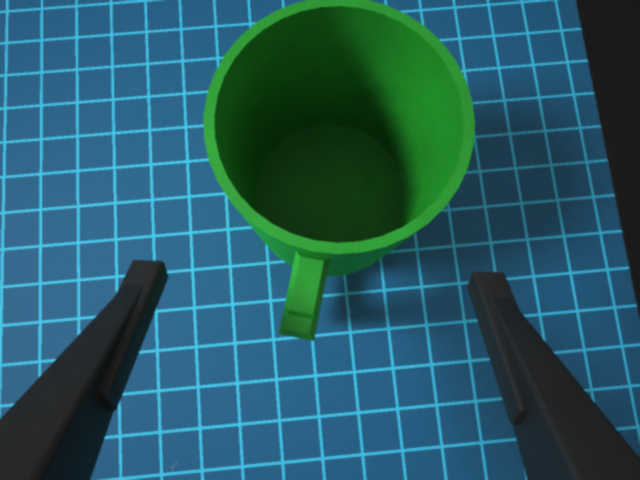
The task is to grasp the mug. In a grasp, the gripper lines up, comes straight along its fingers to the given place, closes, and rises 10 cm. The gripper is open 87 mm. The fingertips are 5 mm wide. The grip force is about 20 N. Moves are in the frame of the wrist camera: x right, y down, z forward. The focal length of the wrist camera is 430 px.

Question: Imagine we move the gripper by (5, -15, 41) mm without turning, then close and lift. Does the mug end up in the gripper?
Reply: Yes
